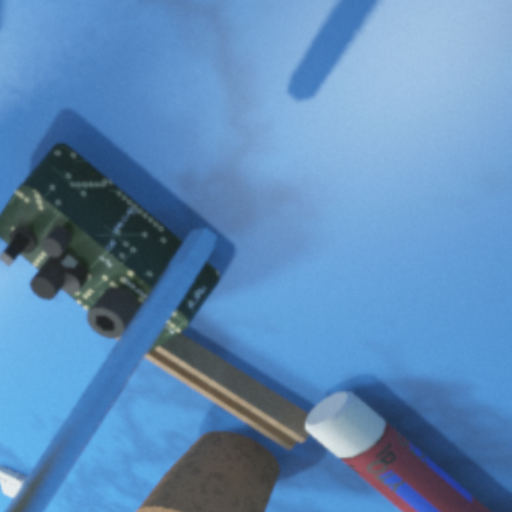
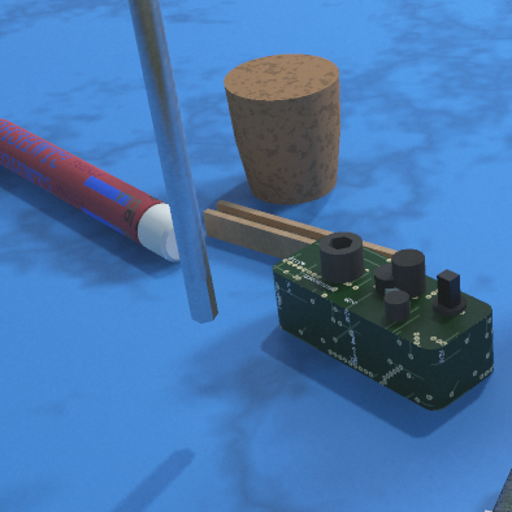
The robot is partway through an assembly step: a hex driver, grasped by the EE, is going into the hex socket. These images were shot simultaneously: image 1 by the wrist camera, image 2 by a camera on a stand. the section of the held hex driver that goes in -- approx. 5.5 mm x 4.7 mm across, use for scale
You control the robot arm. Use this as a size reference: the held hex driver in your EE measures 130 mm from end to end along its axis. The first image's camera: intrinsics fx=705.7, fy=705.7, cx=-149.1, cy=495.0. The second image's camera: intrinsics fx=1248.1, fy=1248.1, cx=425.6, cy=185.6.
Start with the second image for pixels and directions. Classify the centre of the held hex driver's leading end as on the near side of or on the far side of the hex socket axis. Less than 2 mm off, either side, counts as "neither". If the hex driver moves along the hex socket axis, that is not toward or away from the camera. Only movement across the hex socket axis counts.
Near side

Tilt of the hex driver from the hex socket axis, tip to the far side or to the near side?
Near side

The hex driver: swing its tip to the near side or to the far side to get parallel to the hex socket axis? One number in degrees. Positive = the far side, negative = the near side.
+2

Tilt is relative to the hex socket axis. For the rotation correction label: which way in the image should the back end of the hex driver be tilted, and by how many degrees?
Right, 2°

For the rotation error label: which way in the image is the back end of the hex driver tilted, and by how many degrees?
Left, 2°

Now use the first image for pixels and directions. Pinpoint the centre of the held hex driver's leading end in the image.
[203, 237]

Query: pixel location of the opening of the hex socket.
[105, 323]

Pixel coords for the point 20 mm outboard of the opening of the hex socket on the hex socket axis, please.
[60, 381]

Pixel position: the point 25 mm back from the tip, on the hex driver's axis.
[141, 332]

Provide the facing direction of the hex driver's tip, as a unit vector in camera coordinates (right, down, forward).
[0.58, -0.78, 0.25]

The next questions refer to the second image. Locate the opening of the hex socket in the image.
[340, 243]

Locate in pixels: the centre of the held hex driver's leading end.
[205, 317]

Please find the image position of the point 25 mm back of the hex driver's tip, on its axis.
[184, 209]

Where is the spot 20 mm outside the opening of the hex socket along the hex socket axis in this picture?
[333, 164]

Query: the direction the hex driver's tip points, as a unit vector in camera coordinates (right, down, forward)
[0.08, 0.89, 0.45]

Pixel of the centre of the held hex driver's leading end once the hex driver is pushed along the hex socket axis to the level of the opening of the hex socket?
[206, 323]

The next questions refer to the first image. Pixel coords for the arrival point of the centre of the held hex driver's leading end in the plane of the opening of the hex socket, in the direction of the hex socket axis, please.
[207, 232]

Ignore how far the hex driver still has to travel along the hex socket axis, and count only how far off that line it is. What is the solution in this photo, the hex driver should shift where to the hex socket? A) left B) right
A
